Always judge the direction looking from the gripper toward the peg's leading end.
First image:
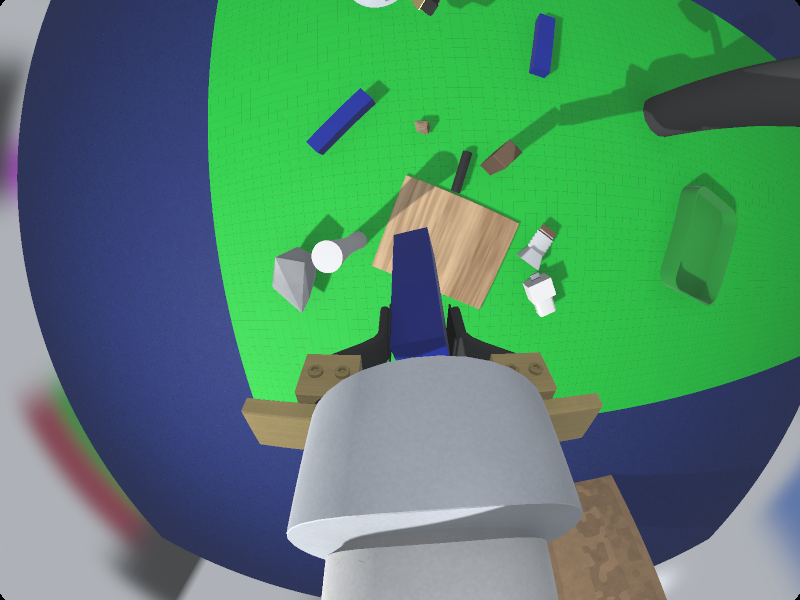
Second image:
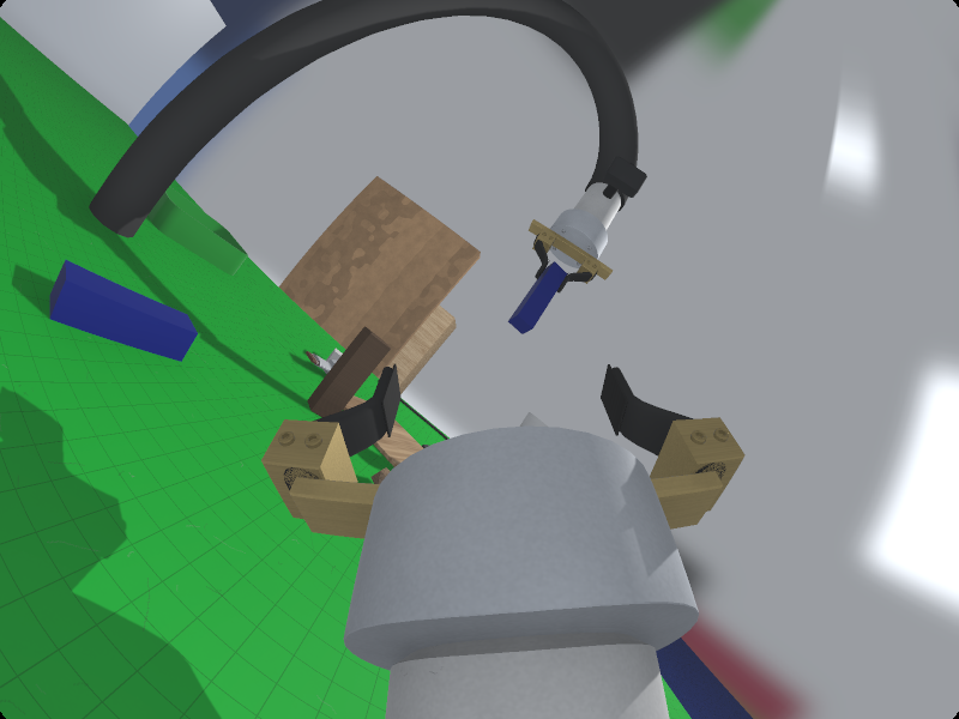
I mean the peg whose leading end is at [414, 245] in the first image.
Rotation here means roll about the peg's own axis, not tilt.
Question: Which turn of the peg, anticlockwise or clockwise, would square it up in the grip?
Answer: Clockwise
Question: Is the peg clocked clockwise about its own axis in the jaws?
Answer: No
